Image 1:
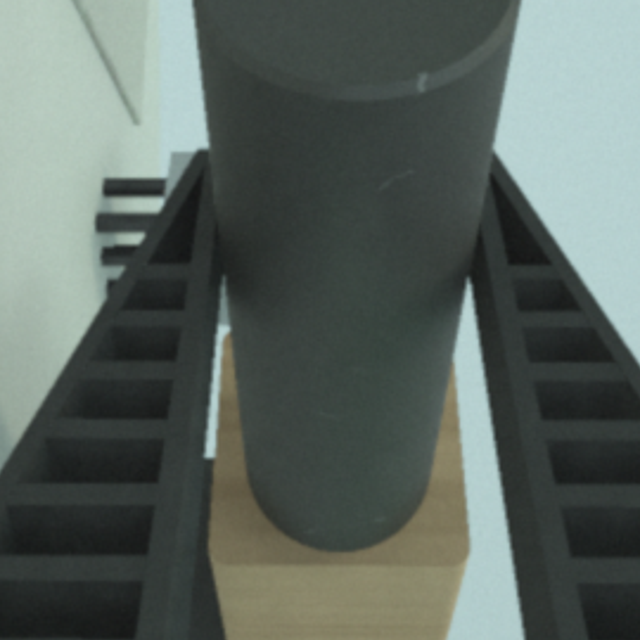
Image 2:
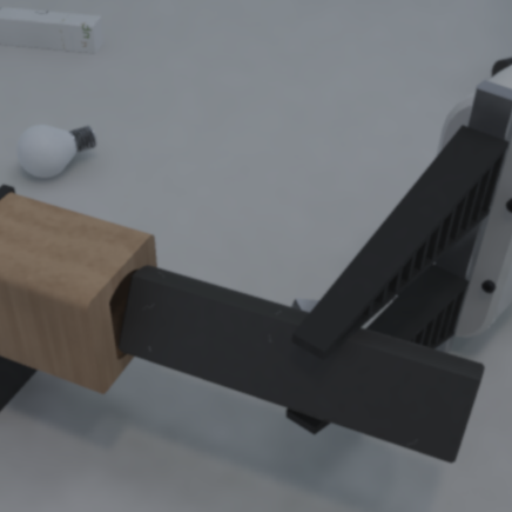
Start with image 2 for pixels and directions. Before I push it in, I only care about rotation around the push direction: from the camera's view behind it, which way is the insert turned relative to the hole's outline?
Clockwise
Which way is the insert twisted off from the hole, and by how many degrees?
Clockwise, 32°
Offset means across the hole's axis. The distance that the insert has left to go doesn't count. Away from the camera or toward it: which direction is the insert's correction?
Toward the camera.
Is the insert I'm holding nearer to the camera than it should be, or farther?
It's farther than it should be.
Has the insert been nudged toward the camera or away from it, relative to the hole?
Away from it
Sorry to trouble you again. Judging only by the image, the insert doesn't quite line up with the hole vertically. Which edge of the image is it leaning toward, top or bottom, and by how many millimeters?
Top, 2.5 mm
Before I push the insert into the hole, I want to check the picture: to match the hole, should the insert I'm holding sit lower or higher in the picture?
lower
